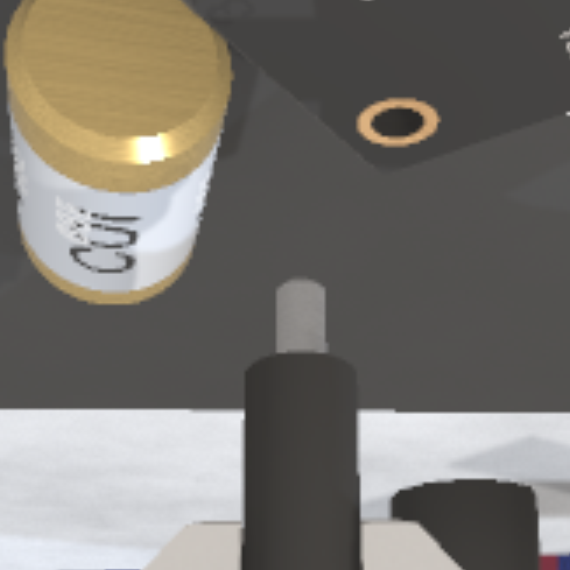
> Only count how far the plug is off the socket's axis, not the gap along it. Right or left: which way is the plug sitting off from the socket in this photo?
left
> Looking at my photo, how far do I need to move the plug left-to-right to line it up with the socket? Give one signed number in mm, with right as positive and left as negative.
+11 mm
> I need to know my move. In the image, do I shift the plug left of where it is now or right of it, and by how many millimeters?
Right of it, 11 mm
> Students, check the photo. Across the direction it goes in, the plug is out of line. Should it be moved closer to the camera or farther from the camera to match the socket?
Closer
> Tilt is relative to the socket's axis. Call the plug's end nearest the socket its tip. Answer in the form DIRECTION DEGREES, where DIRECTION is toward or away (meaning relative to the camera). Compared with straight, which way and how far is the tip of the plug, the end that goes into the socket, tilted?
away 5
